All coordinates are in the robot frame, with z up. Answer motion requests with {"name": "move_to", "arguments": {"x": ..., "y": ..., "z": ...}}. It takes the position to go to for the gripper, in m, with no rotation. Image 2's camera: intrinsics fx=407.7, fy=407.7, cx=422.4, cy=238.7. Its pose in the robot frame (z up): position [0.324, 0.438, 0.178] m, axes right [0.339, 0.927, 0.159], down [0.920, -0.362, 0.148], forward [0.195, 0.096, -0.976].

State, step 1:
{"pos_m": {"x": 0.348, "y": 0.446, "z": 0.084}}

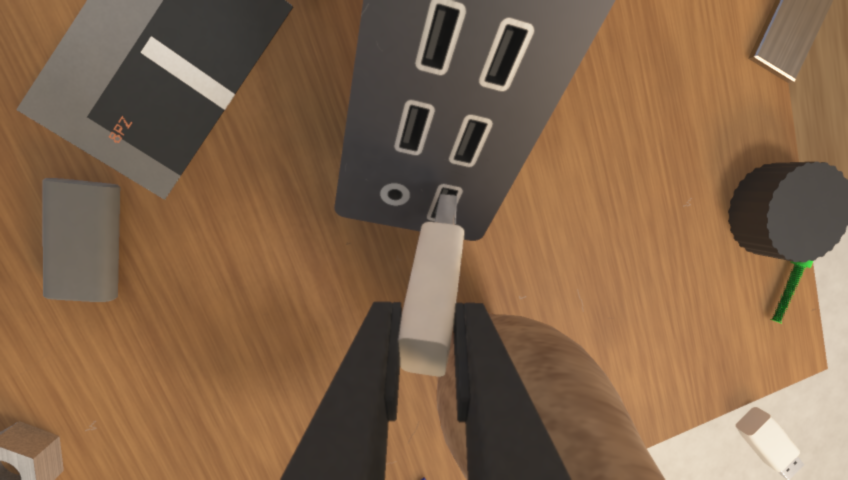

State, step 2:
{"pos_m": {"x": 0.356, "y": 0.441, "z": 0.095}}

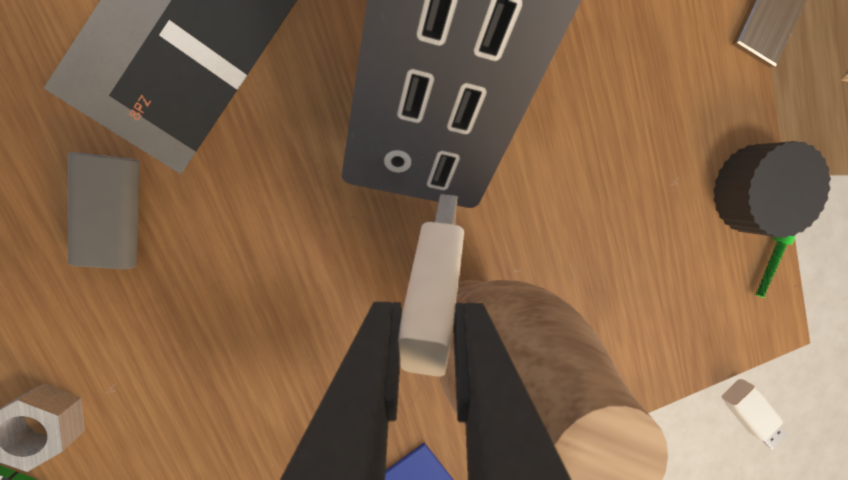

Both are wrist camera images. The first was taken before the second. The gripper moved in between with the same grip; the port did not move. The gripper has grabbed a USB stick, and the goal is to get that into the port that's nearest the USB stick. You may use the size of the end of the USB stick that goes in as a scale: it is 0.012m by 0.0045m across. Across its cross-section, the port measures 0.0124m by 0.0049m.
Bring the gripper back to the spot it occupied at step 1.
{"name": "move_to", "arguments": {"x": 0.348, "y": 0.446, "z": 0.084}}
